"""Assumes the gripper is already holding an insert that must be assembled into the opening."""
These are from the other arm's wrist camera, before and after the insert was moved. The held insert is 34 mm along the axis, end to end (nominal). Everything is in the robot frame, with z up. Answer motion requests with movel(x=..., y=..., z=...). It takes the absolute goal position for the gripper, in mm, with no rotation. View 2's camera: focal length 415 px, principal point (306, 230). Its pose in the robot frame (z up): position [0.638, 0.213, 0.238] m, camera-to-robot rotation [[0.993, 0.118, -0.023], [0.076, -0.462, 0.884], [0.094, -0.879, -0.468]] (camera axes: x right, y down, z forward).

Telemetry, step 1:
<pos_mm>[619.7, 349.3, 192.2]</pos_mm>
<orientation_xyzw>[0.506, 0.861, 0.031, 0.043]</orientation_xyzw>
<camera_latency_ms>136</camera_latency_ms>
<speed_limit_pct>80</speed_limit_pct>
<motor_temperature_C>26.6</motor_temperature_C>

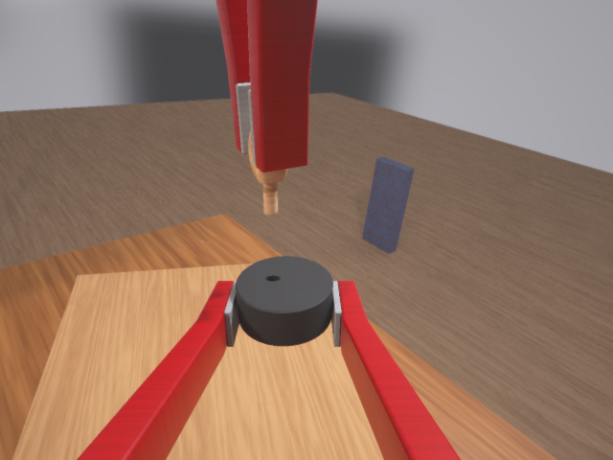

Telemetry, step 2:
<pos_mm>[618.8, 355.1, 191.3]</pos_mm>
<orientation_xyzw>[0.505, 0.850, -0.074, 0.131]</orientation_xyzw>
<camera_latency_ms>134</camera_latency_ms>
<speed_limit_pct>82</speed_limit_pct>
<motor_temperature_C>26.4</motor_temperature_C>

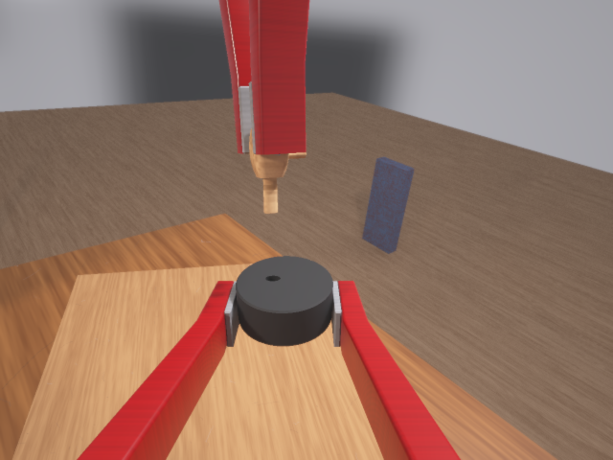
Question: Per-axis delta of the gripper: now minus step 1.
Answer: [-0.9, 5.8, -0.9]
